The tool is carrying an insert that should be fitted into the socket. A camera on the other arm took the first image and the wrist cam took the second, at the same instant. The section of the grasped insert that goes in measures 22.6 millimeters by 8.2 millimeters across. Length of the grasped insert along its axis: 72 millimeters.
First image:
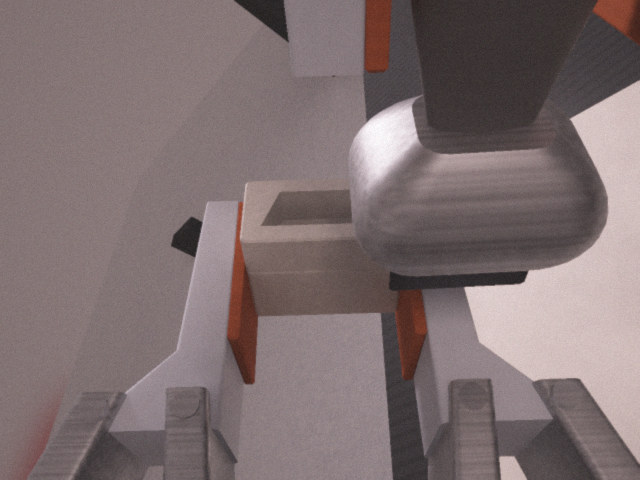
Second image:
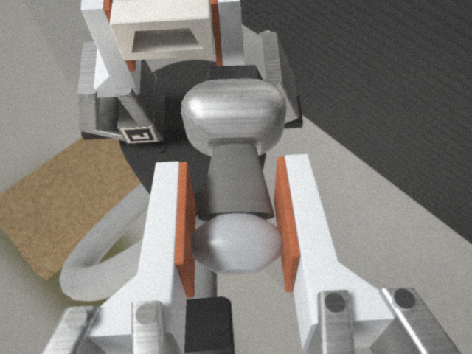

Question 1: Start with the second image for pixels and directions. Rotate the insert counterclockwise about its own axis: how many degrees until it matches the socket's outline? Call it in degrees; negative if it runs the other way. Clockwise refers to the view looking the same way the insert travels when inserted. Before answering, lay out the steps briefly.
Across its tip, its midline runs from (204, 73) to (262, 72)
Matched to the socket, that would run from (204, 73) to (262, 72)
So it's rolled about 0°
So: 0
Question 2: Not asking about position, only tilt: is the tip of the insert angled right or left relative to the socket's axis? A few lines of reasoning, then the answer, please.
Tip at (233, 73)
50 mm back along its center line: (235, 199)
If it were straight, that would be at (241, 198)
The difference has a component of 5.8 px left
At about 3.25 px/mm, that's 5.8 / 3.25 = 1.8 mm
Its rear end leans asin(1.8 / 50) = 2° that way, so its tip points right
So: right
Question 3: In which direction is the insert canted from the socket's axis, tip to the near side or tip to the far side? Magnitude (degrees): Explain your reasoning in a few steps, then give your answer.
If it were straight, the insert would be seen about 49° from end-on
It's seen about 49° from end-on
Its rear end leans 49 - 49 = 0°
So: 0°
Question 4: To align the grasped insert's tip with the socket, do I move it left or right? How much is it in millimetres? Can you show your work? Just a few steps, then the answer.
Tip at (233, 73), socket at (164, 40)
Gap along the axis ≈ 0.5 mm
Pushed straight in, it lands at (233, 71)
Its miss has a component of 67.9 px right
Scale that way ≈ 2.91 px/mm
Offset = 67.9 / 2.91 = 23.3 mm
So: left, 23.3 mm
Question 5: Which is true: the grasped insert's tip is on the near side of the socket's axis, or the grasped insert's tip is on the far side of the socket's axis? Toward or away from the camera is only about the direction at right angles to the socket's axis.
far side
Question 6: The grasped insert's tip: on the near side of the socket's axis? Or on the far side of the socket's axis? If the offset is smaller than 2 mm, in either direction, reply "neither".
far side
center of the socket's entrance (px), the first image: (323, 206)
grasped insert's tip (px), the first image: (451, 269)
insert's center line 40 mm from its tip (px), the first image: (492, 63)
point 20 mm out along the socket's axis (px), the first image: (320, 123)
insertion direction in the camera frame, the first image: [0.03, 0.65, 0.76]
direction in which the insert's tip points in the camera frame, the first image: [0.06, 0.65, 0.76]
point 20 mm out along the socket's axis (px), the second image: (162, 89)
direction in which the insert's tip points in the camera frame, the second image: [-0.02, -0.89, 0.45]
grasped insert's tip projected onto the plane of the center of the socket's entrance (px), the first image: (451, 271)
